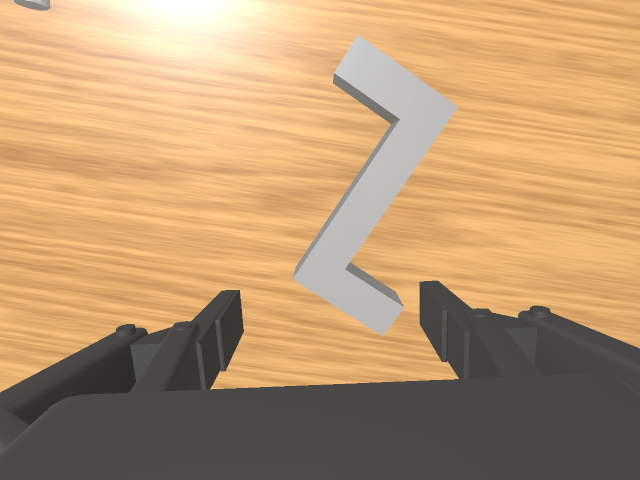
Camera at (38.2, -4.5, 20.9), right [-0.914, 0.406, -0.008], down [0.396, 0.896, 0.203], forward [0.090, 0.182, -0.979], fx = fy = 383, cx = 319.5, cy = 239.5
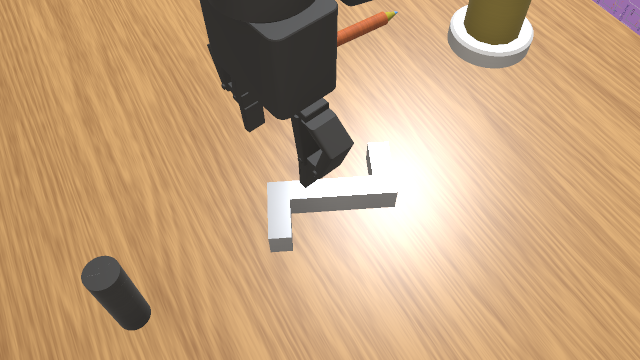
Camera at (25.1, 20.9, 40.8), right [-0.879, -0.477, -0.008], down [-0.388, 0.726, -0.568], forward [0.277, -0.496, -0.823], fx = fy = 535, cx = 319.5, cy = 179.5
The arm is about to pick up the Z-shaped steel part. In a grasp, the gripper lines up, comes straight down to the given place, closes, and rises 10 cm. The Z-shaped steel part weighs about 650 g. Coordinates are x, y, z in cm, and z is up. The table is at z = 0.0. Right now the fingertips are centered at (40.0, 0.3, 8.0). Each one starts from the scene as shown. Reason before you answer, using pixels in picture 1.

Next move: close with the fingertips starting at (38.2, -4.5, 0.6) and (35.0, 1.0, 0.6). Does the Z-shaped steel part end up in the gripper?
Open fingertips: (322, 161) and (417, 231)
Their height above the table: 0.6 cm
Way in: clear.
The fingers overlap it by 1.8 cm from their tips.
Width at the pads: 1.9 cm
Once gripped, the pads press on it head-on.
Weight: about 650 g
Center of mass: (368, 195), 0.1 cm horizontally from the middle of where it's gripped
The pads can hold that.
Answer: Yes

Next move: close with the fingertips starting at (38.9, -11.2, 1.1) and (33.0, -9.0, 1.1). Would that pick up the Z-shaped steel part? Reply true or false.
Open fingertips: (251, 34) and (384, 26)
Their height above the table: 1.1 cm
Way in: clear.
The fingers overlap it by 1.2 cm from their tips.
They only catch its edge, so the first finger pushes it aside.
Answer: false

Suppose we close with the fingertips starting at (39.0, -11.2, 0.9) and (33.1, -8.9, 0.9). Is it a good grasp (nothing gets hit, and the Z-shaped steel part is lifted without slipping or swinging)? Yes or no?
Open fingertips: (251, 38) and (382, 30)
Their height above the table: 0.9 cm
Way in: clear.
The fingers overlap it by 1.4 cm from their tips.
They only catch its edge, so the first finger pushes it aside.
Answer: No

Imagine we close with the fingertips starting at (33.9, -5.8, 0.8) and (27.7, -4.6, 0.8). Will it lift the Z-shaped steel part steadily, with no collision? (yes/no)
Open fingertips: (390, 101) and (517, 69)
Their height above the table: 0.8 cm
Way in: a finger hits the Z-shaped steel part at (399, 113).
Answer: no

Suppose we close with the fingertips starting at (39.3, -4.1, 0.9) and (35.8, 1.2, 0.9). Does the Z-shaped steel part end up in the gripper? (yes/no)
Open fingertips: (306, 177) and (406, 243)
Their height above the table: 0.9 cm
Way in: clear.
The fingers overlap it by 1.4 cm from their tips.
Width at the pads: 1.8 cm
Once gripped, the pads press on it head-on.
Weight: about 650 g
Center of mass: (368, 195), 1.0 cm horizontally from the middle of where it's gripped
The pads can hold that.
Answer: yes

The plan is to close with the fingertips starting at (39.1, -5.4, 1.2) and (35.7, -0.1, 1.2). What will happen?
Open fingertips: (298, 151) and (401, 220)
Their height above the table: 1.2 cm
Way in: clear.
The fingers overlap it by 1.1 cm from their tips.
Width at the pads: 1.8 cm
Once gripped, the pads press on it head-on.
Weight: about 650 g
Center of mass: (368, 195), 0.2 cm horizontally from the middle of where it's gripped
The pads can hold that.
Answer: It's held firmly, and lifts cleanly.

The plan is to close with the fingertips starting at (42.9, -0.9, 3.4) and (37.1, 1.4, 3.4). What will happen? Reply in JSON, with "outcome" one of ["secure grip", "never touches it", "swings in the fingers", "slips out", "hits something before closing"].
Open fingertips: (262, 273) and (395, 267)
Their height above the table: 3.4 cm
Way in: clear.
Between the pads: nothing. They close 1.0 cm short of it.
Answer: {"outcome": "never touches it"}
